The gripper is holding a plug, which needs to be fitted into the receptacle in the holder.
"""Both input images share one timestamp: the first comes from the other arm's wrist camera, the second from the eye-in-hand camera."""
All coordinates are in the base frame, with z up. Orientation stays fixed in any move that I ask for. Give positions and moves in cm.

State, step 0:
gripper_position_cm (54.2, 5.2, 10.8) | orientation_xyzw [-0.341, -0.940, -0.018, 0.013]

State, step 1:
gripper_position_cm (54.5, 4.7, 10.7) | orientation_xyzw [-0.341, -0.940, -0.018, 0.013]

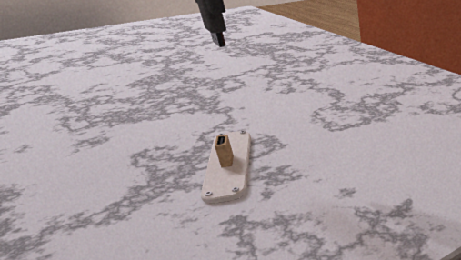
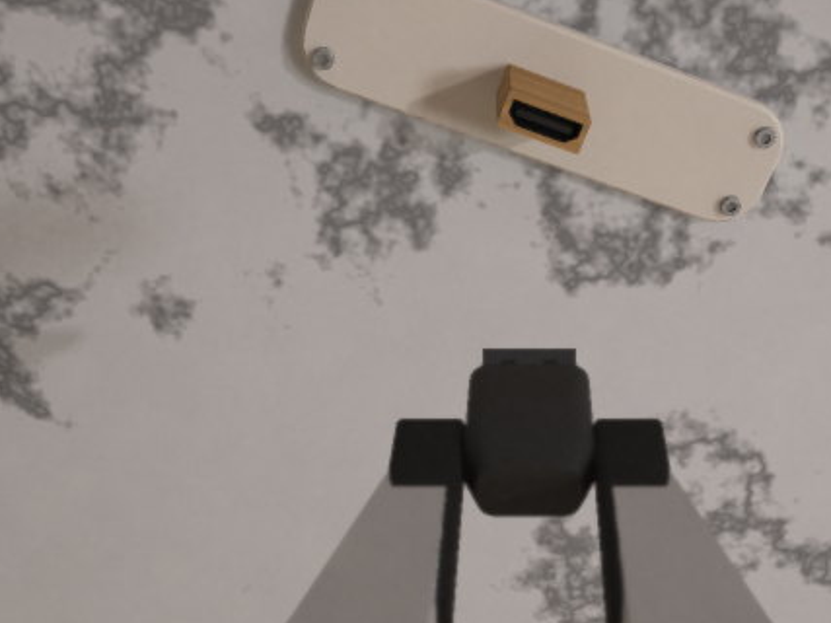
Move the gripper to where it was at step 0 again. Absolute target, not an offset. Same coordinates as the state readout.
(54.2, 5.2, 10.8)

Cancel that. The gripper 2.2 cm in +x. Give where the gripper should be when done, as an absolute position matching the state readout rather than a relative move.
(56.7, 4.7, 10.7)
